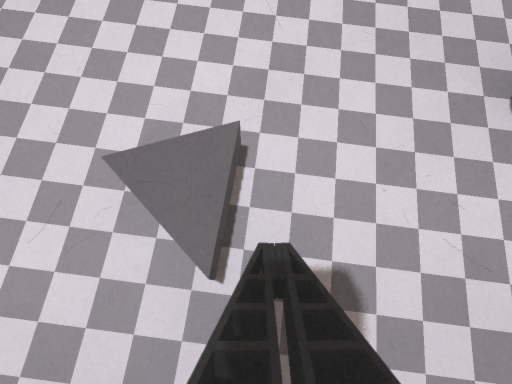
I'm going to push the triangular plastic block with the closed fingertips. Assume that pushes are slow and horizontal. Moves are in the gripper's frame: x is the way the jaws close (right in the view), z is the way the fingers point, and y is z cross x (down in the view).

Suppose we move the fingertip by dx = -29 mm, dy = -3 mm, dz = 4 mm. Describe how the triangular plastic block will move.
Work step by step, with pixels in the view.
The push goes from (273, 252) to (199, 239).
In the view, it goes mostly left.
The center of mass is at (188, 189).
The push's line passes below the center of mass.
Pushing left, below the center of mass, turns it clockwise.
Answer: It slides, and turns clockwise by about 25° (seen from above).
